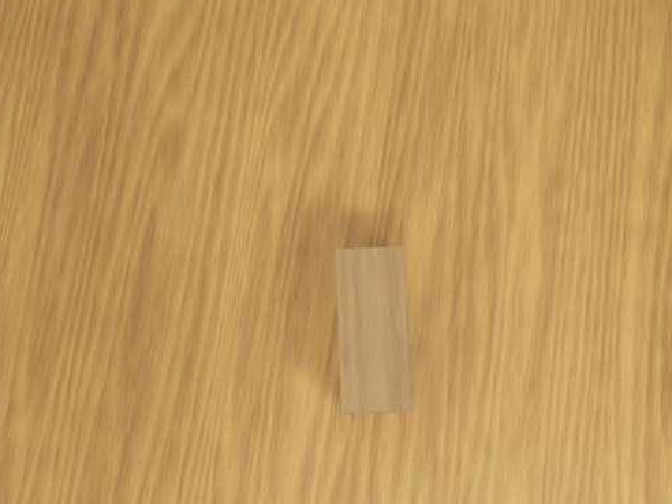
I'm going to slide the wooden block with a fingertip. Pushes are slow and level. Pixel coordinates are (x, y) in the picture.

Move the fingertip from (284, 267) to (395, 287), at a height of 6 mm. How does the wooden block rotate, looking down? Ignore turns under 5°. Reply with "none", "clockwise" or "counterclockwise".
clockwise
